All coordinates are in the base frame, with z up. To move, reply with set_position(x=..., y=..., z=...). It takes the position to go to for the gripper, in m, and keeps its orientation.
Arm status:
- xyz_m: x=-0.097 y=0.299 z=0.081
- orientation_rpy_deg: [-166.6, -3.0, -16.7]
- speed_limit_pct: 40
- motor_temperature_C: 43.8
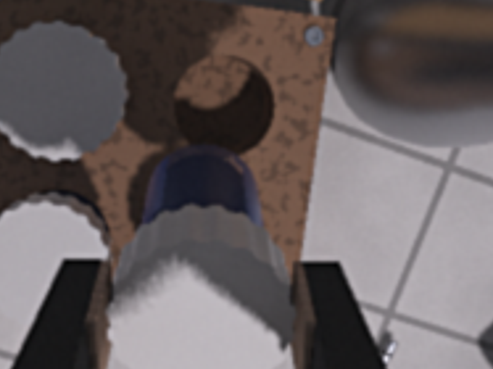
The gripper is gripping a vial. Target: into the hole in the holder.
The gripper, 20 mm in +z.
set_position(x=-0.097, y=0.299, z=0.101)
